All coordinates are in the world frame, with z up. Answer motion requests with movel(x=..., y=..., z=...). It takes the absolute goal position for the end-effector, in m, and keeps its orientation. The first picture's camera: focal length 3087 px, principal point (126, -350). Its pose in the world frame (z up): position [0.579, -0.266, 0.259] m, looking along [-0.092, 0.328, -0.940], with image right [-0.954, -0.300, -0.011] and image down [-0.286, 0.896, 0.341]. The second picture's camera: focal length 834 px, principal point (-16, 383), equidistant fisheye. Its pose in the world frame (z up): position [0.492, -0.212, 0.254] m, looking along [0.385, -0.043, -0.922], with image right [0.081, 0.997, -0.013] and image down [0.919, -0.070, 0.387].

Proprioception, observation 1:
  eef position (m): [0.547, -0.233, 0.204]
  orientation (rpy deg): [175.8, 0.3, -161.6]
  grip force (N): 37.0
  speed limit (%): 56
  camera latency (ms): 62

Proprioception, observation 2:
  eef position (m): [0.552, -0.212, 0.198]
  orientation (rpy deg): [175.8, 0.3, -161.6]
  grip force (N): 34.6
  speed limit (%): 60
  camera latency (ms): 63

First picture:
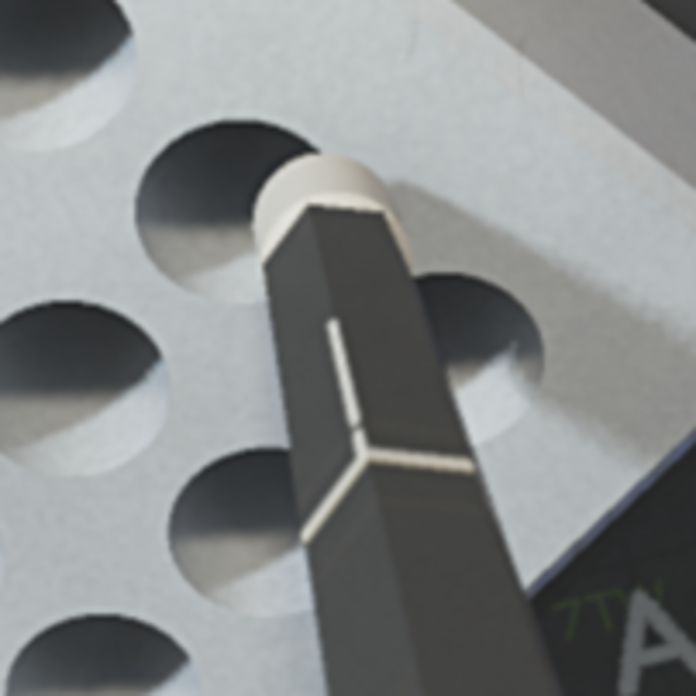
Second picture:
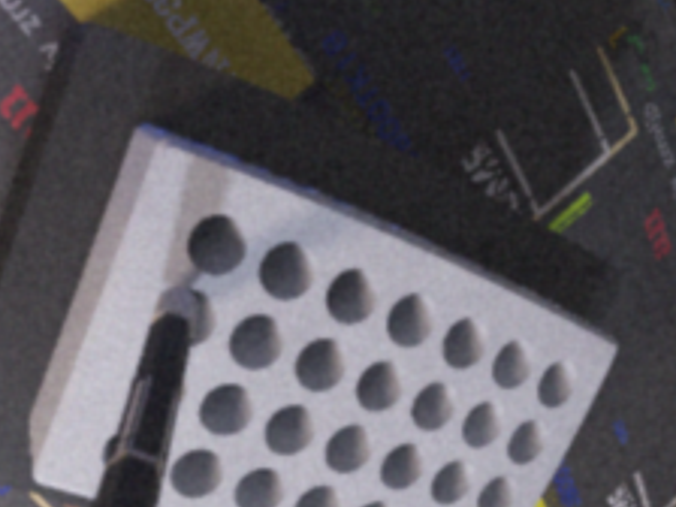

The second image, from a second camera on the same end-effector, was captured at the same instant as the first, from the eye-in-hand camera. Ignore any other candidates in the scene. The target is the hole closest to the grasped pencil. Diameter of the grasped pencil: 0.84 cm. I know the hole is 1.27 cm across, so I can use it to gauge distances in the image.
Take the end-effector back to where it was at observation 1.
movel(x=0.547, y=-0.233, z=0.204)
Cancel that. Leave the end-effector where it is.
movel(x=0.552, y=-0.212, z=0.198)
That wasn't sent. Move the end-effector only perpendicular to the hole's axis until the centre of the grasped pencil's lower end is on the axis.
movel(x=0.556, y=-0.209, z=0.198)
